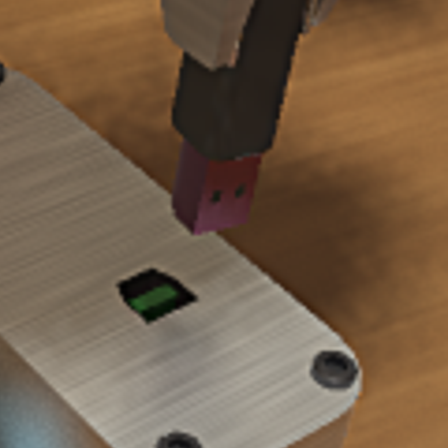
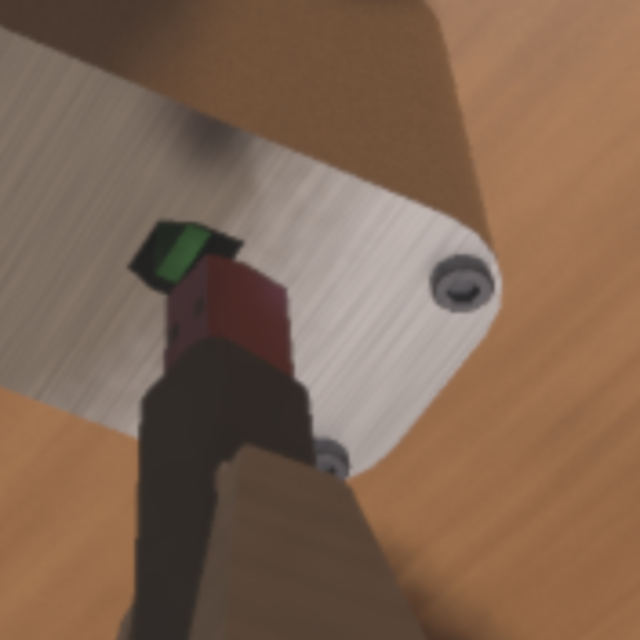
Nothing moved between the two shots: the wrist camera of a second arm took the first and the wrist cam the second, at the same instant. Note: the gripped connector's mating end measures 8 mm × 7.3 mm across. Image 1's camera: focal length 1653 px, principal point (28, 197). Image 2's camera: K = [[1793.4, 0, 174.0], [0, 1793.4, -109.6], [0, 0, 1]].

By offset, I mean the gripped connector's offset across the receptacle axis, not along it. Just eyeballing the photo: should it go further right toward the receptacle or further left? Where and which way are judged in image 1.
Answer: It should go further left.
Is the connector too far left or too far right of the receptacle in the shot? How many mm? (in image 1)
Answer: Right, 4 mm
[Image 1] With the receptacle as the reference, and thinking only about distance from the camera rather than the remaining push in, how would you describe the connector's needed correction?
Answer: Closer to the camera
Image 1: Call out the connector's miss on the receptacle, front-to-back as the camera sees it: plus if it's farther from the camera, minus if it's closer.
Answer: +4 mm
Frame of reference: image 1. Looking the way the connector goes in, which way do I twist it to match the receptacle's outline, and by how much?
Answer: Counterclockwise, 9°
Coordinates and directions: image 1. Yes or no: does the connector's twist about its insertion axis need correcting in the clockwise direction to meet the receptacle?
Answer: No
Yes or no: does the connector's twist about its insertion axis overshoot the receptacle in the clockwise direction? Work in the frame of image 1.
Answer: Yes
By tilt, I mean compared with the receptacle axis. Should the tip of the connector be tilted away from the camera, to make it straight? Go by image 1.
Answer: Yes
